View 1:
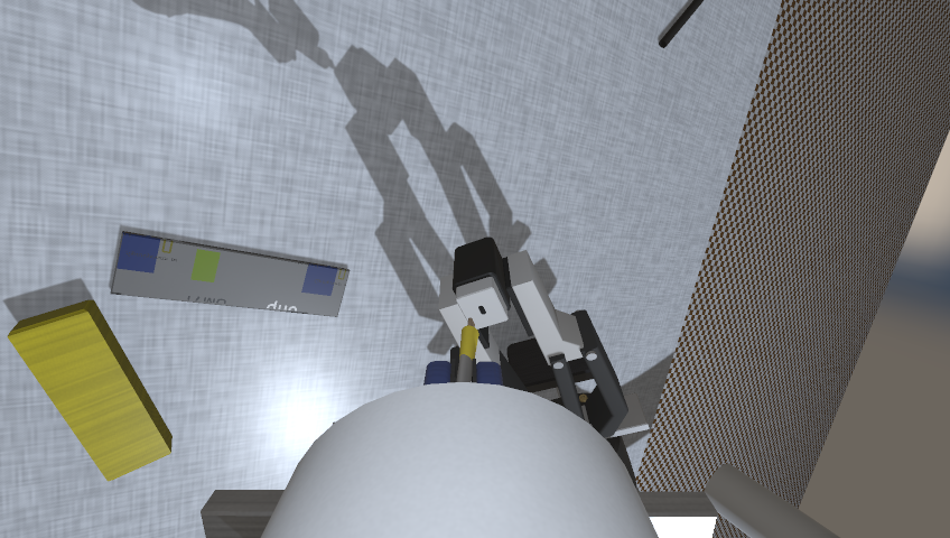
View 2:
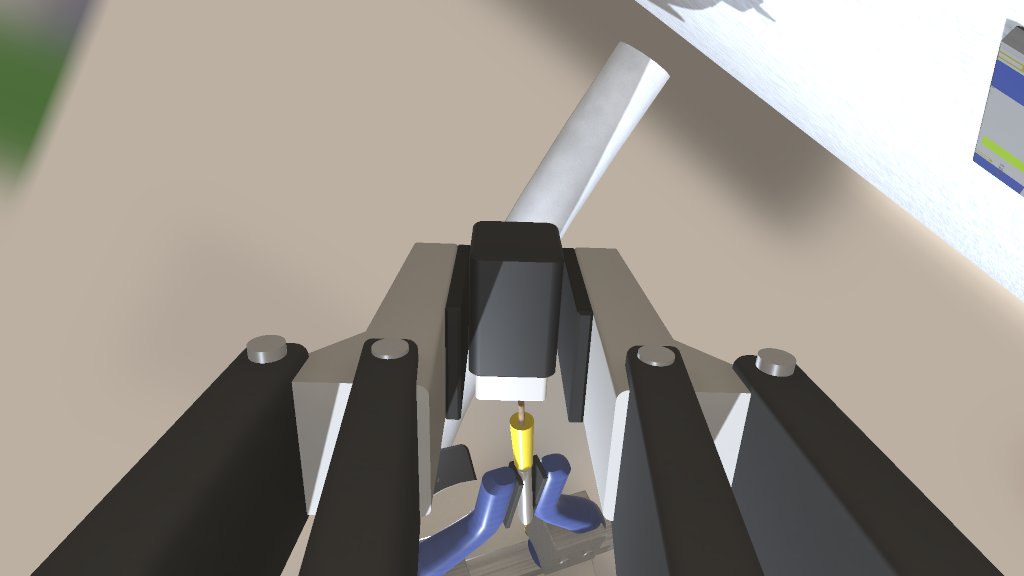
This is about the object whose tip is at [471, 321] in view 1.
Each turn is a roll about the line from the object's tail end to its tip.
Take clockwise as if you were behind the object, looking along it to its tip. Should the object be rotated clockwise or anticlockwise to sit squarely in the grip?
Clockwise
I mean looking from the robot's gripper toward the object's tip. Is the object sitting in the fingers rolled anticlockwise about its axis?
Yes
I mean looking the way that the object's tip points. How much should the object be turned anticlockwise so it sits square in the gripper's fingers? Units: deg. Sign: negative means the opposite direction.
-22
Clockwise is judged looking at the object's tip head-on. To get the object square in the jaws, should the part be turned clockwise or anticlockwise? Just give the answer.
Anticlockwise
